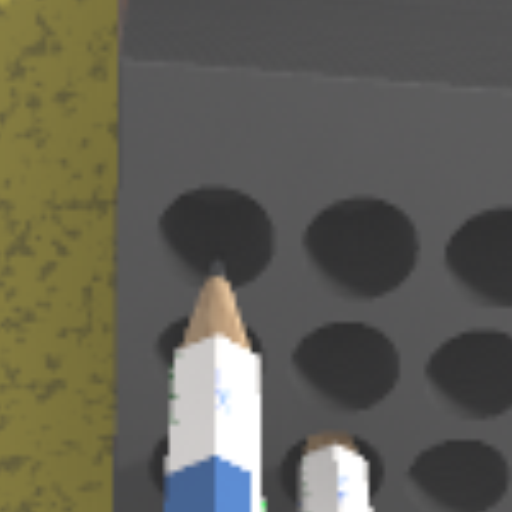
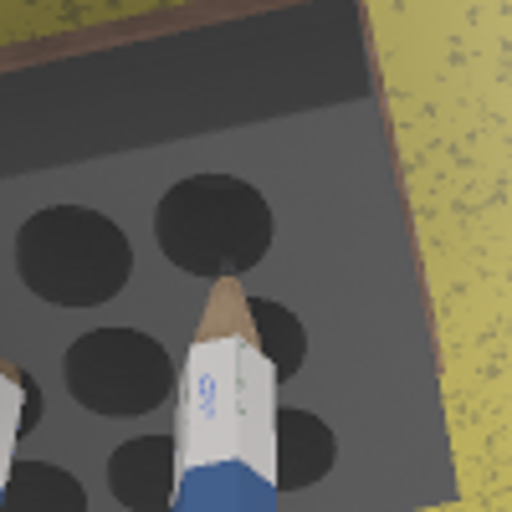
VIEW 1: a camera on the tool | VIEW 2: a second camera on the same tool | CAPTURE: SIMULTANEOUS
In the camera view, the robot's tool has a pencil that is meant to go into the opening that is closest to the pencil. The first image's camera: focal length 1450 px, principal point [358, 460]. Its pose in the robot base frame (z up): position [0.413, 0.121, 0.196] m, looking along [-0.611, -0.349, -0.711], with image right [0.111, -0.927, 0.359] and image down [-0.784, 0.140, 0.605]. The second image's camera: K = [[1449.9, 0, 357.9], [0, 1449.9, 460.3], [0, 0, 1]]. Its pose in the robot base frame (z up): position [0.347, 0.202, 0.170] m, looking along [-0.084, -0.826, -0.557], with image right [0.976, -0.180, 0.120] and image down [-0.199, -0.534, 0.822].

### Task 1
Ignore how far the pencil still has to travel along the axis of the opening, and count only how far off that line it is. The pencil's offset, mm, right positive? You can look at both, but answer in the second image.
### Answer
1.9 mm
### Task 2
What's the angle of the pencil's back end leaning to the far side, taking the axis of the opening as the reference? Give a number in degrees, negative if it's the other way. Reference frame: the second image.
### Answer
0.3
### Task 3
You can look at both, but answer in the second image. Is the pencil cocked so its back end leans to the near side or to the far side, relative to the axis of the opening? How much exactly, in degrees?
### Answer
0.3° to the far side
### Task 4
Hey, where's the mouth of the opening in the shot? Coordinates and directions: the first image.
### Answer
[215, 240]
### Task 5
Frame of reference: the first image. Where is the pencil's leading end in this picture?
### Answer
[216, 263]
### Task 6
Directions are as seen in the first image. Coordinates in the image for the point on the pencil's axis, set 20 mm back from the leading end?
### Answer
[215, 355]
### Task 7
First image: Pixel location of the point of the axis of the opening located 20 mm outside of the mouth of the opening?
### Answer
[213, 325]
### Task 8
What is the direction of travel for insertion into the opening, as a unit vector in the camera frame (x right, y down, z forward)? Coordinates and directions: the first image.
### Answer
[-0.06, -0.62, 0.78]
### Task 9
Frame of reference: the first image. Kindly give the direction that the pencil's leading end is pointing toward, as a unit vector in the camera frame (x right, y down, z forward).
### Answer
[-0.07, -0.62, 0.78]
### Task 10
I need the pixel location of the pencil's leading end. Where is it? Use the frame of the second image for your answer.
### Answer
[227, 261]
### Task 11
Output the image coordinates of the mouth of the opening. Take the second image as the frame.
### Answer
[213, 226]
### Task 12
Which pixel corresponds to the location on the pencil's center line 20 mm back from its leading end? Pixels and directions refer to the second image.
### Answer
[226, 354]
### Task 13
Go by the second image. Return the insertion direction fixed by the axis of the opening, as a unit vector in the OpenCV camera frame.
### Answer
[-0.06, -0.62, 0.78]
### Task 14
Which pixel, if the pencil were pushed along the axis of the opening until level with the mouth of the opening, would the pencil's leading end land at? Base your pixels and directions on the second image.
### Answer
[228, 224]
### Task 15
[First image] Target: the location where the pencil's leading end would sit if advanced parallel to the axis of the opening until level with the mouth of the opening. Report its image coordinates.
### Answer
[217, 227]
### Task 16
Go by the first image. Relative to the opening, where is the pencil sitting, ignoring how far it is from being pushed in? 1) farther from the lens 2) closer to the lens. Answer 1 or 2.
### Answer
2
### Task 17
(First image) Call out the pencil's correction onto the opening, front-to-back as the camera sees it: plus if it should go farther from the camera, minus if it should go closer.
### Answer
+1.9 mm
